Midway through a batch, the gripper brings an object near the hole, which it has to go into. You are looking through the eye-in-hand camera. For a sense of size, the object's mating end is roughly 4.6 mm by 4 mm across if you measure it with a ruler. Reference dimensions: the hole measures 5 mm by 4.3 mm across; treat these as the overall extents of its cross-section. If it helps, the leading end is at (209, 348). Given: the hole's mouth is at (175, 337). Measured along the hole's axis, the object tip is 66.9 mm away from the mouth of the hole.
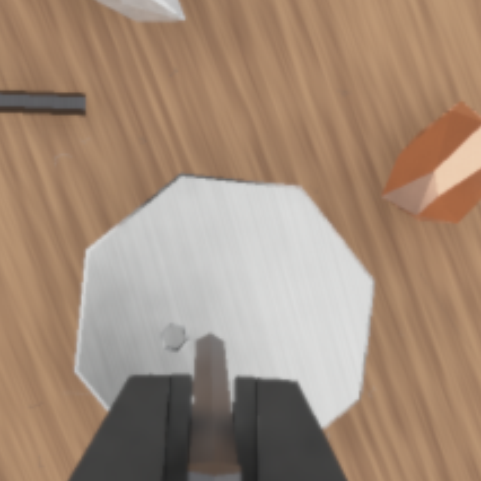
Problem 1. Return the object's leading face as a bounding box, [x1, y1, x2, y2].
[195, 333, 224, 364]
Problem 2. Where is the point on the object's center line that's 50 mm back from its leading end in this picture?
(211, 423)
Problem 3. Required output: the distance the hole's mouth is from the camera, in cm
24.0 cm
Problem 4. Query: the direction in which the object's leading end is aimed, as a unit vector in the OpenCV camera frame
[-0.01, -0.18, 0.98]
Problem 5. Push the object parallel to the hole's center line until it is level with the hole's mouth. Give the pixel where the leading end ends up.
(183, 325)
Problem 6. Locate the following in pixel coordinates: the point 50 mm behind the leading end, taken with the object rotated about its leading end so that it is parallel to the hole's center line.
(247, 382)
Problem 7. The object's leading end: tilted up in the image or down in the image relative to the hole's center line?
Up
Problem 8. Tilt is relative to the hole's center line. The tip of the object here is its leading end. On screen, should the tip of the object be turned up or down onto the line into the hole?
down
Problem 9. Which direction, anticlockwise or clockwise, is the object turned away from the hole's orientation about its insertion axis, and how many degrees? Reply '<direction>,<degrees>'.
clockwise,18
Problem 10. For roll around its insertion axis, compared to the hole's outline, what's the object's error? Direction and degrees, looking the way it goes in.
Clockwise 18°
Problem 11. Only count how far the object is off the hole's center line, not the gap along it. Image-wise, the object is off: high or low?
High
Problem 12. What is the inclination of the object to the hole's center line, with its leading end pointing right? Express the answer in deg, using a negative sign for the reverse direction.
4
